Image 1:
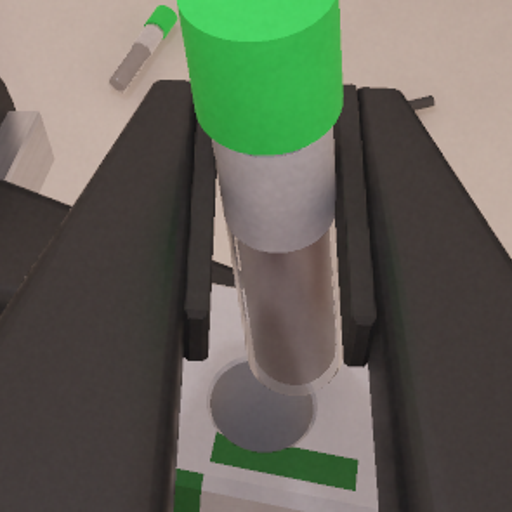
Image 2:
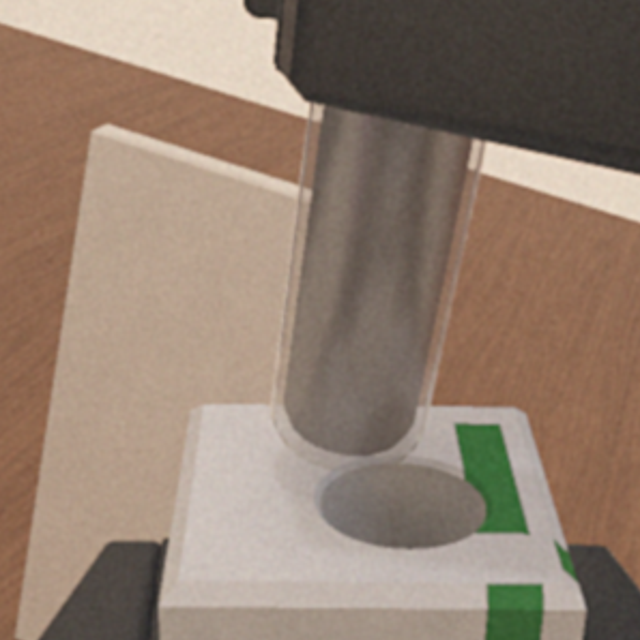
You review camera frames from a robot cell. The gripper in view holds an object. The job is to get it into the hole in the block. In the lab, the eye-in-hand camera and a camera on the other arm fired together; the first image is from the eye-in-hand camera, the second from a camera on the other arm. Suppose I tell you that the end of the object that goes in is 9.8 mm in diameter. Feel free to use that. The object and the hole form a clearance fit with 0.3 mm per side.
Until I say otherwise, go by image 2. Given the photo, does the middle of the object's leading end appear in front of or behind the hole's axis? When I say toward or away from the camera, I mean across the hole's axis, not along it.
behind
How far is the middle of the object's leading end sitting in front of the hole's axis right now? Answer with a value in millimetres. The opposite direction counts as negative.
-2.4
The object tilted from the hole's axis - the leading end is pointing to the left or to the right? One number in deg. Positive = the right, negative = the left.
-6.7
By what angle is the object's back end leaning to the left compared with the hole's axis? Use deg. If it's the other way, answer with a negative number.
-6.7
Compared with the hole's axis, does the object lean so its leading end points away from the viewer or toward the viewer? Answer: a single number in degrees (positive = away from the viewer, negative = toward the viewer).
7.1
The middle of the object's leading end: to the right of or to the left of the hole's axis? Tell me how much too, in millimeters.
3.8 mm left
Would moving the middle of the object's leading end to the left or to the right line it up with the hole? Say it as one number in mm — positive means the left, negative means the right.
-3.8
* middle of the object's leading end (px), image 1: x=295, y=355
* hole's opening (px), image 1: x=261, y=402
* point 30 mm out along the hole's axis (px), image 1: x=286, y=191
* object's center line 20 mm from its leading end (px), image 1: x=282, y=233
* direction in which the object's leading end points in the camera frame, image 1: [0.09, 0.76, 0.64]
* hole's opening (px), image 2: x=402, y=499
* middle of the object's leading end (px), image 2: x=345, y=429
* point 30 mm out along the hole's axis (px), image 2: x=429, y=9
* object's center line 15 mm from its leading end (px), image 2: x=381, y=218
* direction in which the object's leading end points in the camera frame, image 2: [-0.12, 0.80, 0.58]
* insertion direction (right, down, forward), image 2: [-0.01, 0.88, 0.48]
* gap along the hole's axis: 3.5 mm
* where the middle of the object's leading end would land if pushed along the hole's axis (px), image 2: x=344, y=477
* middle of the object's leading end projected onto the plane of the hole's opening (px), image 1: x=292, y=376
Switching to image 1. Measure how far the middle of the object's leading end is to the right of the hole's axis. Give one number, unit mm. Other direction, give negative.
2.8
